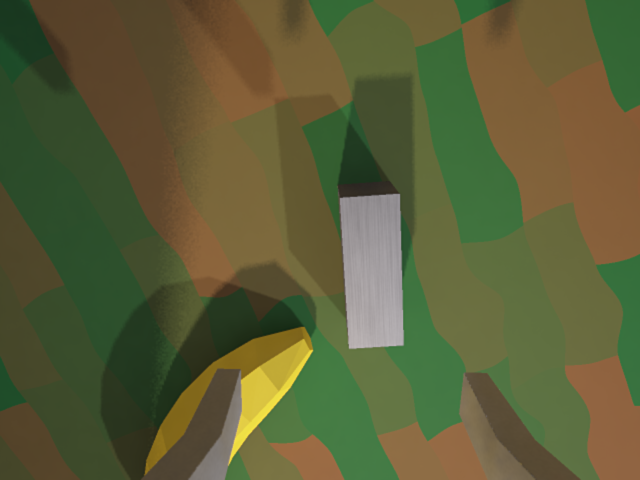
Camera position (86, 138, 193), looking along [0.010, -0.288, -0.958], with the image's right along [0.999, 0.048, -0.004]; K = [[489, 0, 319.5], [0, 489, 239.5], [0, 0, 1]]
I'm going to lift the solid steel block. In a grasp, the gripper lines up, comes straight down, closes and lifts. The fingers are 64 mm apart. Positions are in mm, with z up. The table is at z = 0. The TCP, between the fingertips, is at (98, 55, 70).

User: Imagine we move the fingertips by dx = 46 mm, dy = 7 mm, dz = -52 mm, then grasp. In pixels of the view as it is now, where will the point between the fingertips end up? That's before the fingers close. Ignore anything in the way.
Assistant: (462, 303)

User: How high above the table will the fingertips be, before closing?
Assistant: 18 mm

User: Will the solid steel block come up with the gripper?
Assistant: No

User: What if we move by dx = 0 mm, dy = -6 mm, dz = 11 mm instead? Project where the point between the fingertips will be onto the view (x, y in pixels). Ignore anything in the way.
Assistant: (352, 433)

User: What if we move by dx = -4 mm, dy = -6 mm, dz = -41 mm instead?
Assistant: (332, 342)
